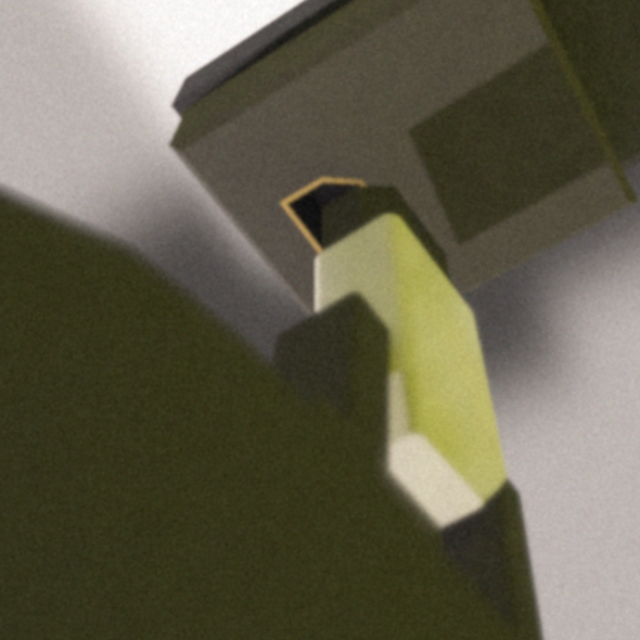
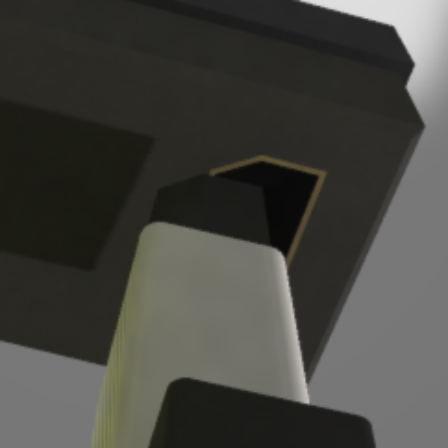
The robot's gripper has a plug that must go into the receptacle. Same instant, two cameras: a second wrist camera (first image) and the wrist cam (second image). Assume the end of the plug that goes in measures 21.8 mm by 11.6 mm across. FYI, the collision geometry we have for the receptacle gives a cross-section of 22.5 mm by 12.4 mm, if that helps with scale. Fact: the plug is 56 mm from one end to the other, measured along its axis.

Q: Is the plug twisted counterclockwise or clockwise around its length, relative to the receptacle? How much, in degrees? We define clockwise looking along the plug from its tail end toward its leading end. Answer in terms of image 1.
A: 2° counterclockwise

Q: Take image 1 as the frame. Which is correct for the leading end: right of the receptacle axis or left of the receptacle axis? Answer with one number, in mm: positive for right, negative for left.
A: 6.0

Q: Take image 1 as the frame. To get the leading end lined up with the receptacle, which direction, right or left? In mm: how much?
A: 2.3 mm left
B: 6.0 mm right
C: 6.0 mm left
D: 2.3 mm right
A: C

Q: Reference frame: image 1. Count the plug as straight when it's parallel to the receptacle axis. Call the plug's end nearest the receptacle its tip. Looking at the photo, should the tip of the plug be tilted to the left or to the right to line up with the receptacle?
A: To the right.

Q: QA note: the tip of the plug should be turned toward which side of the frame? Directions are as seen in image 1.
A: Right

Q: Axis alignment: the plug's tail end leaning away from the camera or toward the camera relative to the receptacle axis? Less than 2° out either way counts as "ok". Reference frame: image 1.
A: Away

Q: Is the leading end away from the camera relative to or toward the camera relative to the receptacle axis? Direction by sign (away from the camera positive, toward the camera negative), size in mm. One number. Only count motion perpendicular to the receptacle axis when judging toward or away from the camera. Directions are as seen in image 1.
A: -3.7

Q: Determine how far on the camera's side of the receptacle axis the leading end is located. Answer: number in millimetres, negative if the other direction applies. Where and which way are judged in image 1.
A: 3.7
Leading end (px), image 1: [391, 238]
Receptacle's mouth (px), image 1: [355, 237]
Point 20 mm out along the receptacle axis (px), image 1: [352, 298]
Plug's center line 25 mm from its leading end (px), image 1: [401, 330]
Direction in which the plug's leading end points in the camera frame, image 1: [-0.12, -0.66, 0.74]
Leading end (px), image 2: [190, 253]
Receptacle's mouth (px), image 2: [244, 235]
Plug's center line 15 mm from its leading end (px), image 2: [188, 332]
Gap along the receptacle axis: 6.9 mm
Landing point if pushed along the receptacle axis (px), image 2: [192, 221]
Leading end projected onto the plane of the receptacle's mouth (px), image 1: [390, 219]

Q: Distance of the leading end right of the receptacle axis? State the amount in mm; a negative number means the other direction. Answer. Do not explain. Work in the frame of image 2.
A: -6.7

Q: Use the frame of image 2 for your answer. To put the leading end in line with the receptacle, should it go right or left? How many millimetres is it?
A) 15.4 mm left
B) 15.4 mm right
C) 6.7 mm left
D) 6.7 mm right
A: D
